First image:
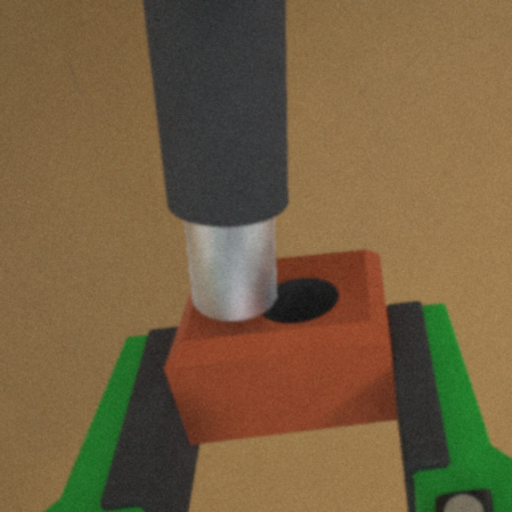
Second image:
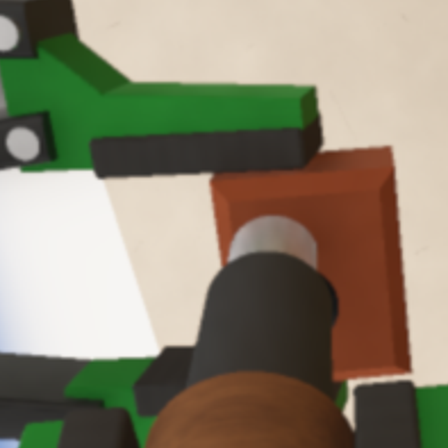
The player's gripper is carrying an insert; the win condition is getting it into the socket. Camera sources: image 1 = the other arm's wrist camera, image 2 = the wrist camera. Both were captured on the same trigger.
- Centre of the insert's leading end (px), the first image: (235, 298)
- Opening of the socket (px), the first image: (298, 299)
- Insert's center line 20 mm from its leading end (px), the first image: (227, 171)
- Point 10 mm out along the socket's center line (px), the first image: (288, 242)
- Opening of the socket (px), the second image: (295, 306)
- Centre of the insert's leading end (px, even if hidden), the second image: (274, 254)
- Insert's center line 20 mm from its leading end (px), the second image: (267, 323)
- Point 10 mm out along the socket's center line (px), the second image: (291, 331)
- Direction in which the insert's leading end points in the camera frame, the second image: [-0.12, -0.46, 0.88]
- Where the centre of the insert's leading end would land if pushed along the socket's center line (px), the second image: (275, 249)
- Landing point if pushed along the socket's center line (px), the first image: (239, 312)
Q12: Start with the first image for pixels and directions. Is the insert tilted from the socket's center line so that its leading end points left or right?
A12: Left
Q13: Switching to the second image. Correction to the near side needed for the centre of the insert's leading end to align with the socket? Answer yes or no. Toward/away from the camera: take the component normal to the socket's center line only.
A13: No
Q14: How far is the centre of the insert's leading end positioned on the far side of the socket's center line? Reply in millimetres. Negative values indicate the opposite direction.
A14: -8
